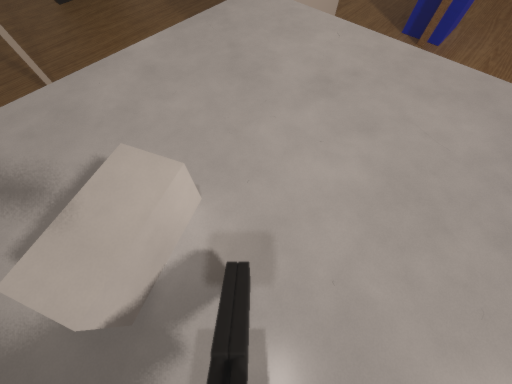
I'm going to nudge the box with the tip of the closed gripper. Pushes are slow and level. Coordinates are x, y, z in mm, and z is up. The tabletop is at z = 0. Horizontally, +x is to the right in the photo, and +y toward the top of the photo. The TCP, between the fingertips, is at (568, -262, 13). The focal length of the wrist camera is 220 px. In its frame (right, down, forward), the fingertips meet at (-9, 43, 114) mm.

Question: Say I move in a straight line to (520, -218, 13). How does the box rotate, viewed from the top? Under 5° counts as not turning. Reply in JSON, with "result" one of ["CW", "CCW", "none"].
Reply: {"result": "CCW"}

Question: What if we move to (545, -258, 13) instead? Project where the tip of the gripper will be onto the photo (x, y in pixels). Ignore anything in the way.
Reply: (197, 266)

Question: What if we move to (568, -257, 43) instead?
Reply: (233, 249)

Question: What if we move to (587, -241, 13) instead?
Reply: (275, 235)
